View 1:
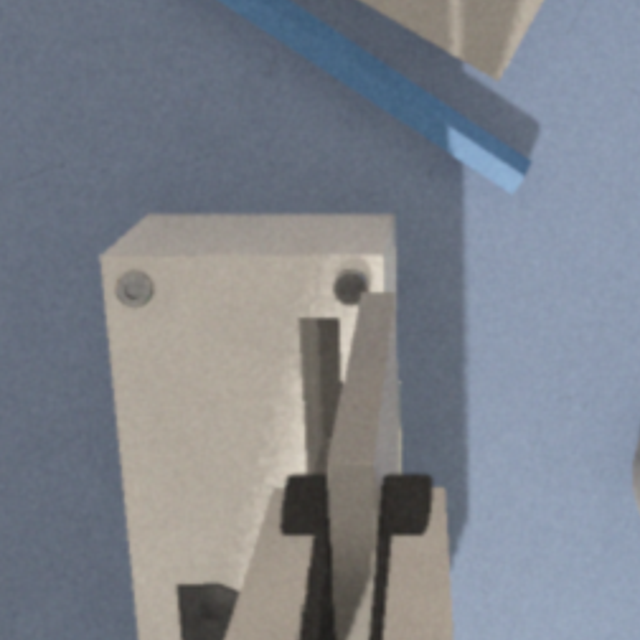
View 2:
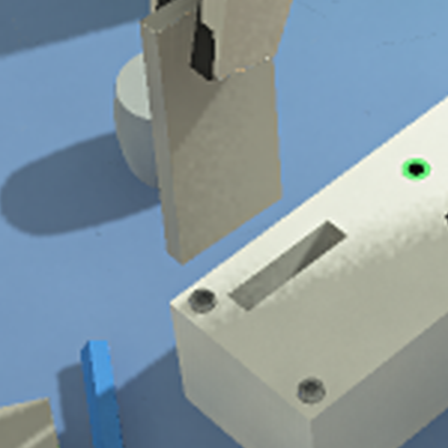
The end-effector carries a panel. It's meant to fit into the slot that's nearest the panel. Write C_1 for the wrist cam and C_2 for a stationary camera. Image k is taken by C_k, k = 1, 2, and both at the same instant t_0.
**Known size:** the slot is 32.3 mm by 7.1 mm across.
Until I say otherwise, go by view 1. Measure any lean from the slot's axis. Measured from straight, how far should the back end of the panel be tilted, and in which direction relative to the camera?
2.2°, toward the camera
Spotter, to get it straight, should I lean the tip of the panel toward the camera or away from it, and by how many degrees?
Away from the camera, 2.2°
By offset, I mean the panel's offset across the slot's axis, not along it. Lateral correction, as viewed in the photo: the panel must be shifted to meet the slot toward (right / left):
Left
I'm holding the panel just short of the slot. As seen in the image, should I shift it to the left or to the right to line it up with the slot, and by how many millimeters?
To the left, 8.4 mm
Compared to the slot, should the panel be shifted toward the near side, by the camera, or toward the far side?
Toward the far side, 11.3 mm.
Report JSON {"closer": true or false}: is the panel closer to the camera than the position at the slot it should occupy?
{"closer": true}
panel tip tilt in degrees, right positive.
-1.7
